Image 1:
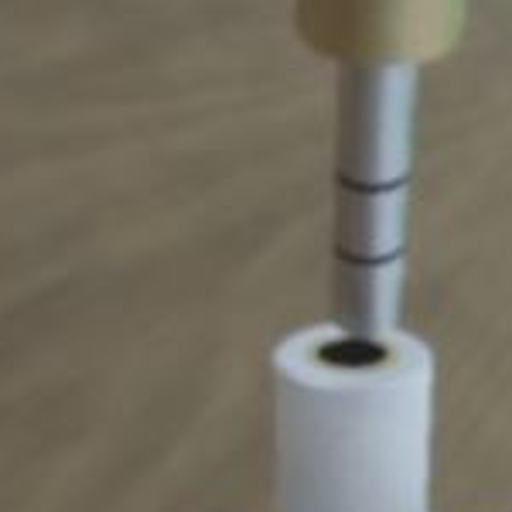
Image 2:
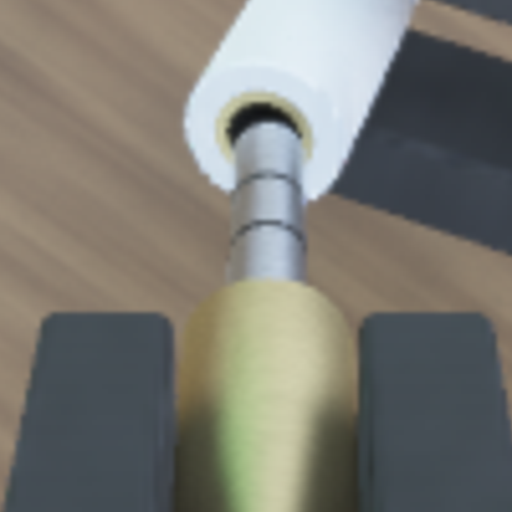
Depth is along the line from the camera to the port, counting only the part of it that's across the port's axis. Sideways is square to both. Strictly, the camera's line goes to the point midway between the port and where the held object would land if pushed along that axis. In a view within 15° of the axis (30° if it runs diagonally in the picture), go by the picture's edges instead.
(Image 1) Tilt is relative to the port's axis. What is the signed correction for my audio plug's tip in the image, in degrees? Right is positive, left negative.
1.8°

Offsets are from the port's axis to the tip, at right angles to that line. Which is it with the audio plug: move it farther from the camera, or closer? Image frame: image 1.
Move it farther from the camera, 1.2 mm.

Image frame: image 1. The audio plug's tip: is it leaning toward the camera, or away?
away

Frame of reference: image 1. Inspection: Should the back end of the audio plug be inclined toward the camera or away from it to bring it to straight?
The back end should be inclined 14.4° away from the camera.

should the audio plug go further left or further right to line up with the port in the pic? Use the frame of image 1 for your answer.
further left

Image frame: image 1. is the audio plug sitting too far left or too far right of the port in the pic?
too far right
